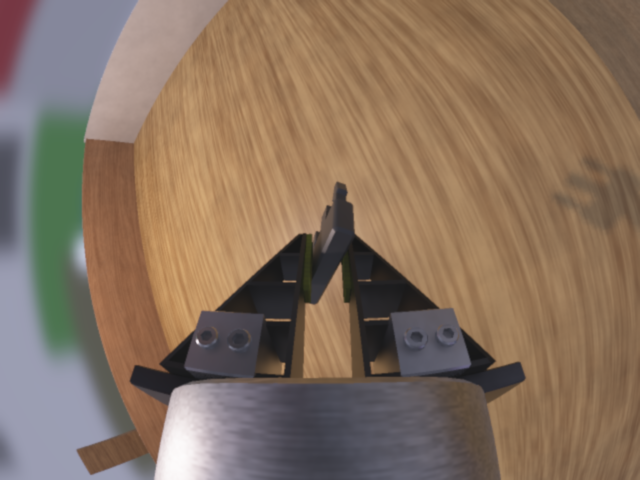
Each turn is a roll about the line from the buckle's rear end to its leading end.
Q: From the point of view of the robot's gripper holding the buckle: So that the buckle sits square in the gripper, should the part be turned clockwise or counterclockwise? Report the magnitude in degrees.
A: counterclockwise, 20°
